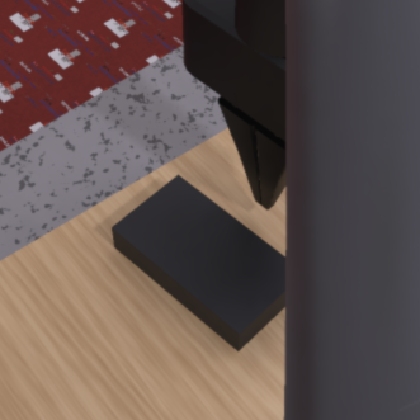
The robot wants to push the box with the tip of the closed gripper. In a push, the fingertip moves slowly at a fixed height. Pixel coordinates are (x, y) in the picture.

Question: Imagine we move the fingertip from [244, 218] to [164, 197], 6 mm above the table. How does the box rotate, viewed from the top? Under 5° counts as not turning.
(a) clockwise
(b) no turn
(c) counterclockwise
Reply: c
